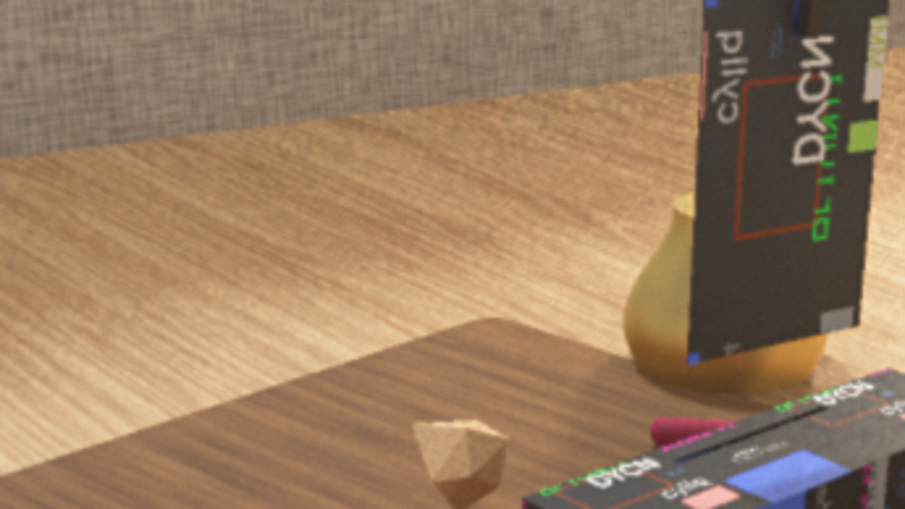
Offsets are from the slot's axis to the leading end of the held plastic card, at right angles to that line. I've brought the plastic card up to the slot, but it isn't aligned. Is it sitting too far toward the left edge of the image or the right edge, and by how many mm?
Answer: The right edge, 4 mm

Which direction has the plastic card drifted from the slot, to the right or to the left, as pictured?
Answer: It has drifted to the right.

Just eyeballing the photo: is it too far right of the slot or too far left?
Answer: It's too far right.

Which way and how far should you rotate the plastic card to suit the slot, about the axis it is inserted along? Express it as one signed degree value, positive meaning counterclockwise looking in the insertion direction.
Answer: +8°

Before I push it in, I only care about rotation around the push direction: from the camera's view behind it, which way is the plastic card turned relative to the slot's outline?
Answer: Clockwise

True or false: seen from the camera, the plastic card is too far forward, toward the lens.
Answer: True

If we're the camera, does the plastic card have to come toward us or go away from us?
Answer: away from us
